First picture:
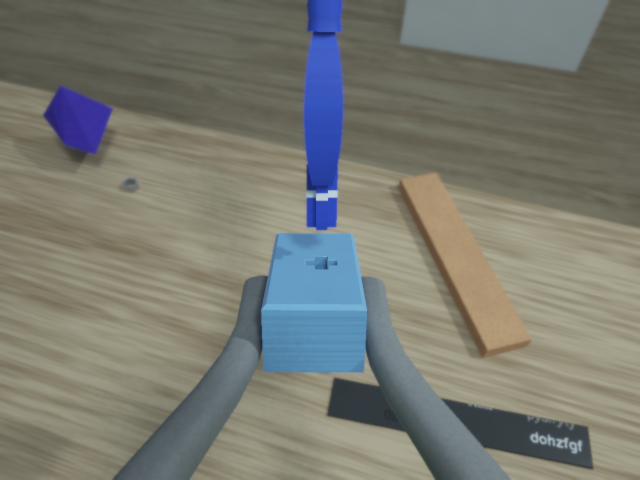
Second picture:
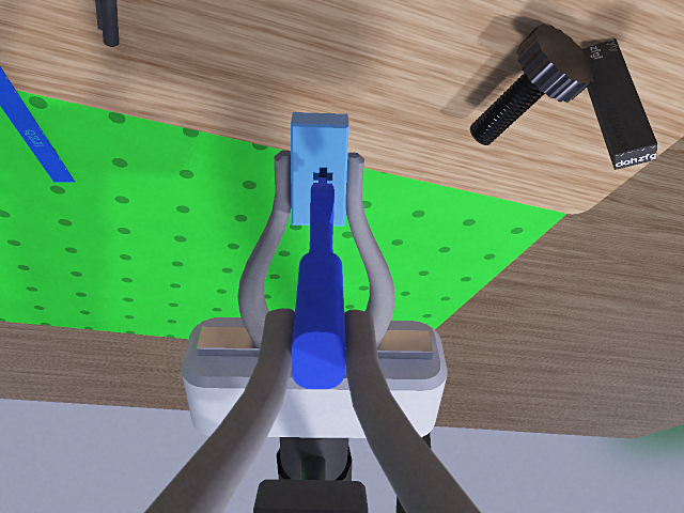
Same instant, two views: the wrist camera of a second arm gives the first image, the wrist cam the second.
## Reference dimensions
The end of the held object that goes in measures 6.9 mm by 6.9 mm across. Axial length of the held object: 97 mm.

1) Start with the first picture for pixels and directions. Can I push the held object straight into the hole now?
Yes. It's lined up and straight, so push it straight in.
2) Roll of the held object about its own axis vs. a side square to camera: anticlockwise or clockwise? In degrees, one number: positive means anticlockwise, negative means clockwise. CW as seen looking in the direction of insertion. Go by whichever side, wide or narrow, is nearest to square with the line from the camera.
1
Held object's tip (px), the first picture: (321, 225)
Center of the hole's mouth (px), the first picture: (320, 262)
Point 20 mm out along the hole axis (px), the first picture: (322, 181)
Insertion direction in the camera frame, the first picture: [-0.01, 0.93, 0.38]
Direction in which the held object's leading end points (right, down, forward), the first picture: [-0.01, 0.93, 0.38]
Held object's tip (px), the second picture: (322, 186)
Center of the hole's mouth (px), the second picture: (322, 176)
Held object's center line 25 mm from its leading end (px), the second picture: (321, 215)
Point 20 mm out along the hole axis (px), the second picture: (322, 197)
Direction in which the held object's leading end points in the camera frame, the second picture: [-0.02, -0.50, 0.87]
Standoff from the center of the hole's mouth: 0.94 cm
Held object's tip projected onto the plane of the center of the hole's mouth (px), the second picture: (322, 176)
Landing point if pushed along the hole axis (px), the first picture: (320, 262)
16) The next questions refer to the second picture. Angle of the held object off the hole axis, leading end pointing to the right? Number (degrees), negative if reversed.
0
